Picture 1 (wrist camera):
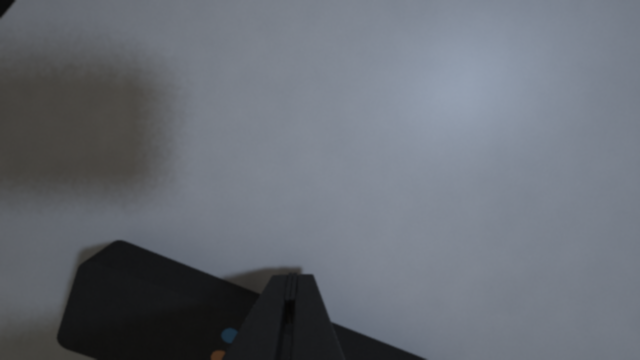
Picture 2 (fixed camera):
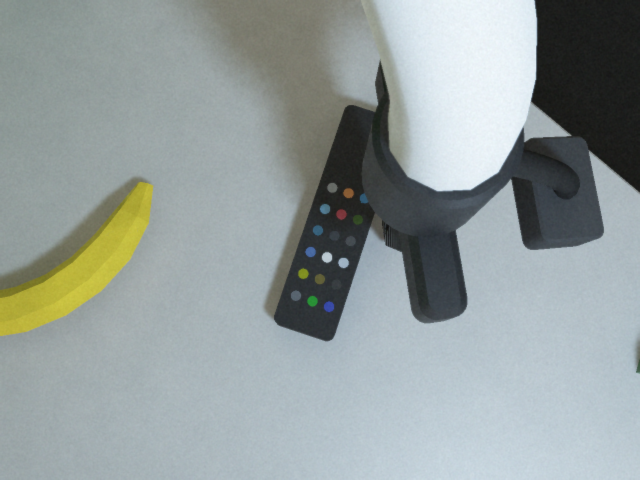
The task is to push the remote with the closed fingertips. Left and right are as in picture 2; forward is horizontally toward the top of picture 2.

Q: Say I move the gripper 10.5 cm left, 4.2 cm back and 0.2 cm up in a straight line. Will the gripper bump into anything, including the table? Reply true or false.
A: true
